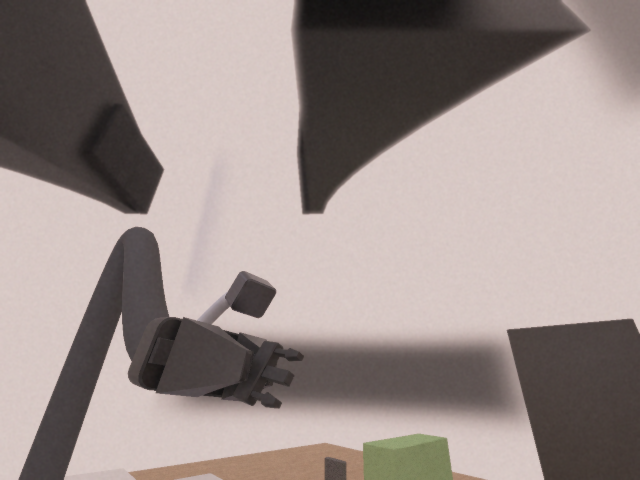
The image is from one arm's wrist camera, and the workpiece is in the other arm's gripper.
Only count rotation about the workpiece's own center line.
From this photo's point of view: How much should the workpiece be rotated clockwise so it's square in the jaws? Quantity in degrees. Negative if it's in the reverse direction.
-20
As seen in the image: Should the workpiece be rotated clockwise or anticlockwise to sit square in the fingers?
anticlockwise
